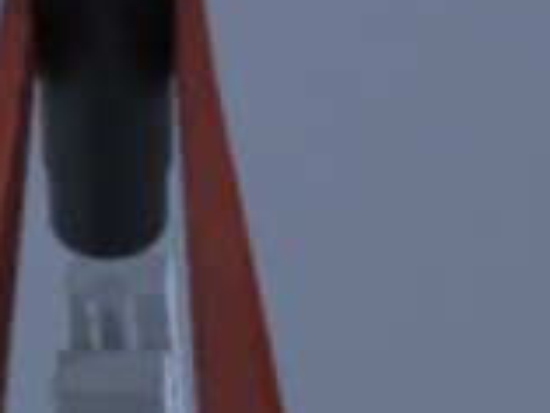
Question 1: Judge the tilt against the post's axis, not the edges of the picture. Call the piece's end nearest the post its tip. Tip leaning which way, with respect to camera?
Toward the camera.
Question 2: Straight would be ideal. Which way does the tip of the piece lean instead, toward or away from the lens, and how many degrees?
Toward the lens, 4°
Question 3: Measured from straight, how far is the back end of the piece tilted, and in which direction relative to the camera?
4°, away from the camera
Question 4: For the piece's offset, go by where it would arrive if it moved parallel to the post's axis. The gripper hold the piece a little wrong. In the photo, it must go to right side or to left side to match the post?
Left side
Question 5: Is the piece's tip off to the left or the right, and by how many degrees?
The left, 5°
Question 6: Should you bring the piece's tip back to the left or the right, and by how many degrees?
The right, 5°
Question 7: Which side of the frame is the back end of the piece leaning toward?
Right
